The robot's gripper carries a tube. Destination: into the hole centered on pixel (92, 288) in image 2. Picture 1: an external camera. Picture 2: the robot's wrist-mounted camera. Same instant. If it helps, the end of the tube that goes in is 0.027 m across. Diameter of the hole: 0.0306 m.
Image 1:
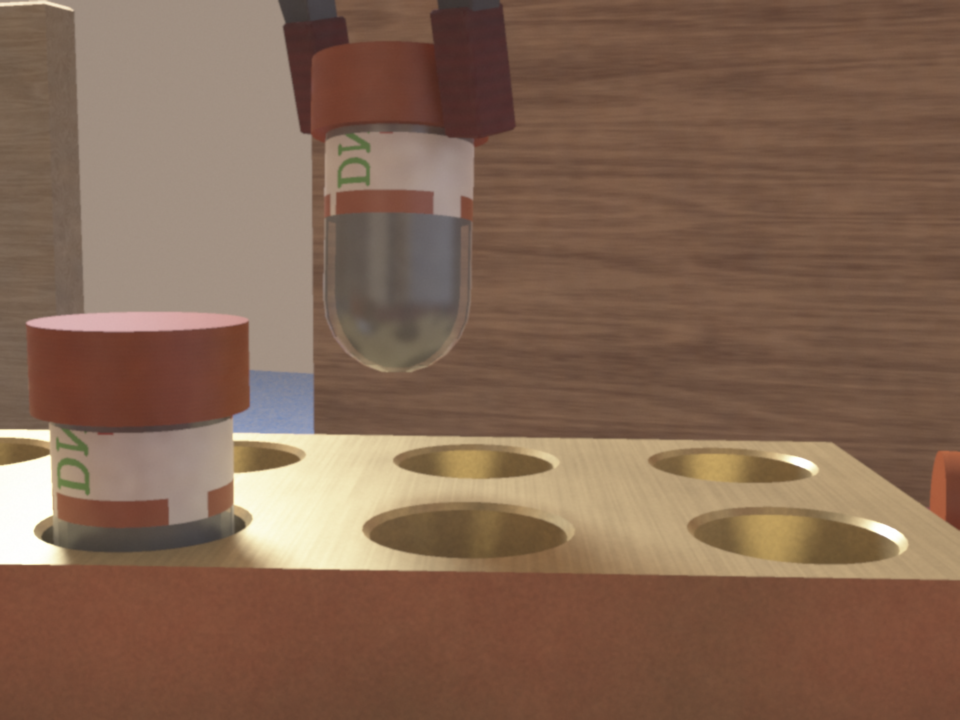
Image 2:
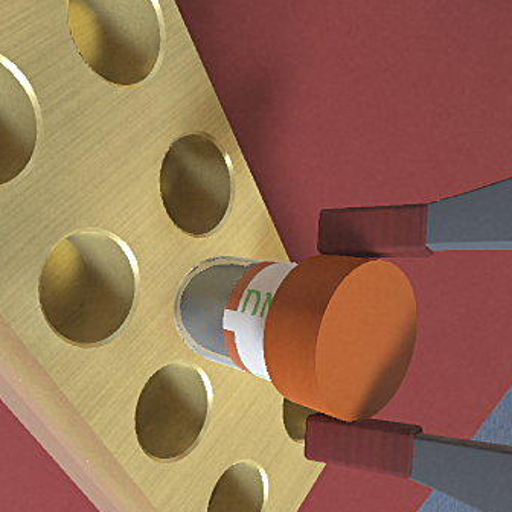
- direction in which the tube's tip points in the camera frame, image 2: [-0.61, -0.16, 0.78]

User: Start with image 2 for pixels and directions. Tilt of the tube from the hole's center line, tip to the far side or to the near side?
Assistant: far side

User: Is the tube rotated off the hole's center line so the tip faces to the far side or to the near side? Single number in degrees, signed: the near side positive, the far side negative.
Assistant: -4.8
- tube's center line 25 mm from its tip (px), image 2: [258, 316]
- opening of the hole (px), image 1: [476, 460]

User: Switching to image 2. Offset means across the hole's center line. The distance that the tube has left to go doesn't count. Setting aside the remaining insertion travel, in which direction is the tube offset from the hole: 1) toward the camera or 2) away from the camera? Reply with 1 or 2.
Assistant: 2

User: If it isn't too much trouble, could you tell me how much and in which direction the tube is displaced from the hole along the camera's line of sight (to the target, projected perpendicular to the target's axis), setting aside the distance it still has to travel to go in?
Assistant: 20 mm away from the camera
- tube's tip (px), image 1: [396, 371]
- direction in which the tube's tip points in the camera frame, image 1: [-0.02, 1.00, 0.02]
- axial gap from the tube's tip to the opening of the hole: 19 mm
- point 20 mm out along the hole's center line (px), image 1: [477, 359]
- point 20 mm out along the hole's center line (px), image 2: [138, 292]
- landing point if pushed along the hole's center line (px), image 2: [149, 296]
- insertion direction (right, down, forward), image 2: [-0.68, -0.09, 0.73]
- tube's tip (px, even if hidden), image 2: [194, 301]
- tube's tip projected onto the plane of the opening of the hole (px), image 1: [396, 474]
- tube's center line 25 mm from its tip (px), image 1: [398, 235]
